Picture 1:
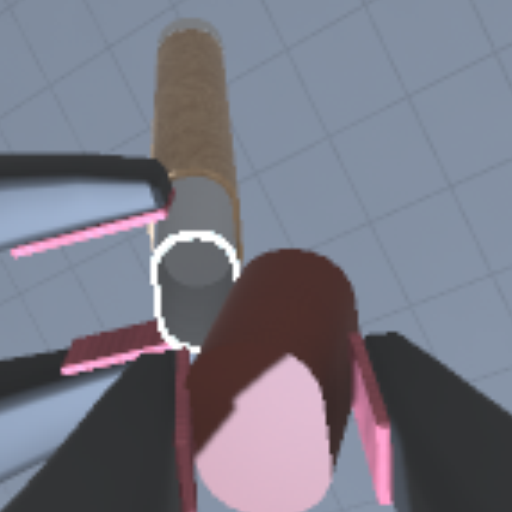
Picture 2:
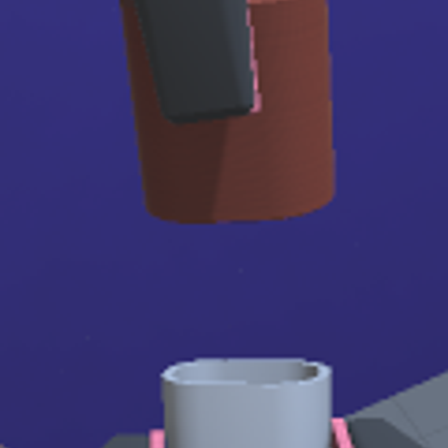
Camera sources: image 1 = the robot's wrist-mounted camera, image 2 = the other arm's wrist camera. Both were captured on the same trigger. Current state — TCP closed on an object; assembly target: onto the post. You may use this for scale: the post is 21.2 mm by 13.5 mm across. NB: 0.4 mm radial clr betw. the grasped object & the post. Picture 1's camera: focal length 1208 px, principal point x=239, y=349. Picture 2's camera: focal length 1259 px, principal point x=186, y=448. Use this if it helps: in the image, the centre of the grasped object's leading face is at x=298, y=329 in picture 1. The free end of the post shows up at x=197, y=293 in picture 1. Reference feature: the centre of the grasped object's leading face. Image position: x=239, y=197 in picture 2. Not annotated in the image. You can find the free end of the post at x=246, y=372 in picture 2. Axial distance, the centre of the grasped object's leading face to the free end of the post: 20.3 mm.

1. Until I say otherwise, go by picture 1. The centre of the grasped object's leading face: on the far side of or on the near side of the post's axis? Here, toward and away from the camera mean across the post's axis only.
near side
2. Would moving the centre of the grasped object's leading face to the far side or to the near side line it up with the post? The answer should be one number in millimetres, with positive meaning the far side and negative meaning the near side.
3
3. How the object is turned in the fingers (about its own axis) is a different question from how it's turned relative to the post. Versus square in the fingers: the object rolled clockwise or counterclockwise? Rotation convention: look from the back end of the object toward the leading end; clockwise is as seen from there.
counterclockwise
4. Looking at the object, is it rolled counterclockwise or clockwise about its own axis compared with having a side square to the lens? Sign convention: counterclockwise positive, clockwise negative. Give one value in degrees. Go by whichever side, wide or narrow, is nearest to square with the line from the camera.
26
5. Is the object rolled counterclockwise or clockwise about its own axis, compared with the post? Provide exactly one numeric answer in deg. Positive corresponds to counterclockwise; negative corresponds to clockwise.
4
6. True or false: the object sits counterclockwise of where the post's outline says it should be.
True.
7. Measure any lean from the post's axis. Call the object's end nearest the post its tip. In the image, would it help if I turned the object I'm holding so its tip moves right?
No
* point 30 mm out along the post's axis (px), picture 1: x=199, y=391
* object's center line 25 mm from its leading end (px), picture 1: x=260, y=425
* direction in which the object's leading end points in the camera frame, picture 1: [0.23, -0.49, 0.84]
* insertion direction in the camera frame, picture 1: [-0.04, -0.48, 0.88]
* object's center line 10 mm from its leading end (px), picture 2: x=233, y=124
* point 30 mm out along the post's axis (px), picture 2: x=238, y=127
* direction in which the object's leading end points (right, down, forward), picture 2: [0.10, 0.84, 0.53]
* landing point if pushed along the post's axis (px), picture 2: x=243, y=347
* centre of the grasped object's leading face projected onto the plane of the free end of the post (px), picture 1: x=287, y=268
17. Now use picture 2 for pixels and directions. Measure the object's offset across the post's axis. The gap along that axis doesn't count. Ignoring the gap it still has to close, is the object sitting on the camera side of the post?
No
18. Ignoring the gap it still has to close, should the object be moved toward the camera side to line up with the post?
Yes
